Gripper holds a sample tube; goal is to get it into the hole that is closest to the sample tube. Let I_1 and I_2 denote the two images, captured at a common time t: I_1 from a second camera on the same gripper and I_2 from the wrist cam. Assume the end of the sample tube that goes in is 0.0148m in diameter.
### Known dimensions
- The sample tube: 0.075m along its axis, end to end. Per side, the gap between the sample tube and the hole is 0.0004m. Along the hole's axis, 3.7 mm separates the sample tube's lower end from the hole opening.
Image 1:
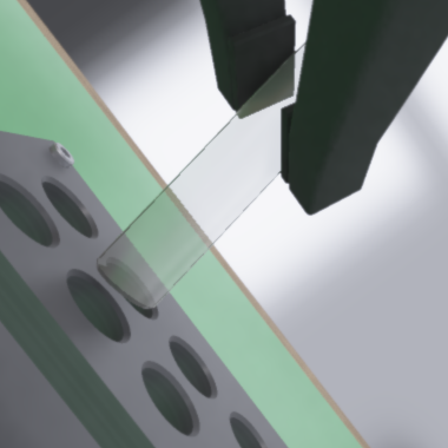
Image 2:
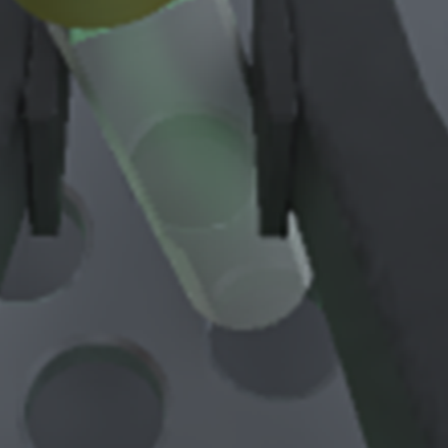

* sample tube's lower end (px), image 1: (123, 286)
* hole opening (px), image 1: (99, 305)
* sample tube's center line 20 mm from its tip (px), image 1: (192, 212)
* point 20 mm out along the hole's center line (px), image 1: (185, 243)
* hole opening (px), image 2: (276, 328)
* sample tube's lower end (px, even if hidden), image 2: (248, 270)
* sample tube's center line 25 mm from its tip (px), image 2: (208, 176)
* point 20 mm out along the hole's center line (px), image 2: (289, 257)
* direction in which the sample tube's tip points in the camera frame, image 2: [0.20, 0.52, 0.83]
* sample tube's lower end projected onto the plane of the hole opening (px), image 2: (246, 283)
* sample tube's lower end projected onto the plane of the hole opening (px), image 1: (108, 297)
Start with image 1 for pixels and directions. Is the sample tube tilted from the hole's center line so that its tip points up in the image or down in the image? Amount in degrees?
11 degrees down
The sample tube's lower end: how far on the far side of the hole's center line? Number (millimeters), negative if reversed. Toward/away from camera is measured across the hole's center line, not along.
6
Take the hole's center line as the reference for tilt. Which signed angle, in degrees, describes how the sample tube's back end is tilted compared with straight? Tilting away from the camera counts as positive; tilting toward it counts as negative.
+5°
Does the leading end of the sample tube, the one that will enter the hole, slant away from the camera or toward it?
toward
